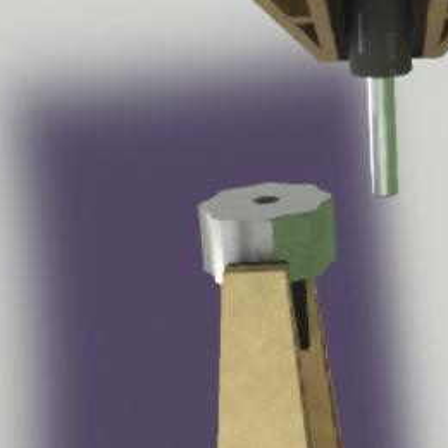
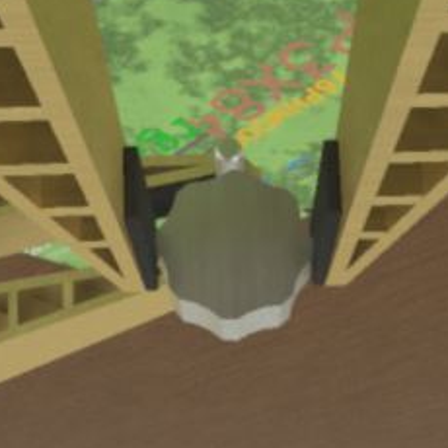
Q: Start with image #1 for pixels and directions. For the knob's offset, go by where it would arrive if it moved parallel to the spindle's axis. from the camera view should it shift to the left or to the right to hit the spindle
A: to the right
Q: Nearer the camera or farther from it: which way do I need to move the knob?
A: Nearer the camera.
